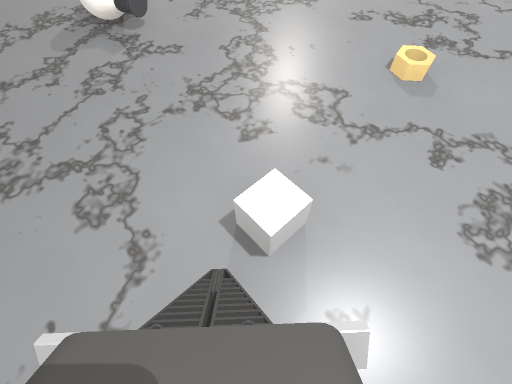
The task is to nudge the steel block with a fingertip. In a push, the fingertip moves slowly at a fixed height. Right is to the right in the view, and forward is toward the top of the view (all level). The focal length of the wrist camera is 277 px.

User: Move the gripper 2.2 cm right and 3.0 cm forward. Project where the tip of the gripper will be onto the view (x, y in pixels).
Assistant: [257, 230]

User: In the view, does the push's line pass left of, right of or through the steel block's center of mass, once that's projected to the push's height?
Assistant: Through it

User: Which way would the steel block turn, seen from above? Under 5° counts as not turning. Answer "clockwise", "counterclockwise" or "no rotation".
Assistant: no rotation
